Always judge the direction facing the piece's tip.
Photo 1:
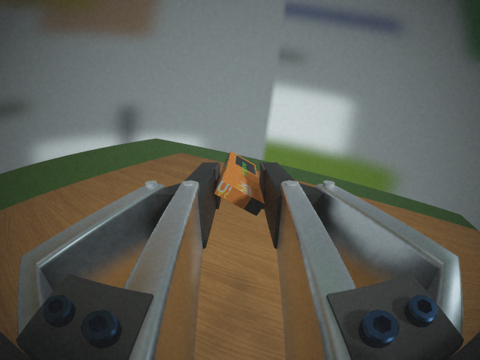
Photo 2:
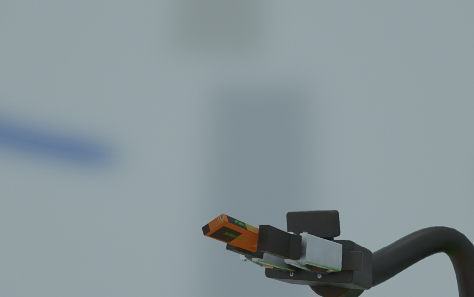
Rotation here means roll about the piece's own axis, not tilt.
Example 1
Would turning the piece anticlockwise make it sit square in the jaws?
no
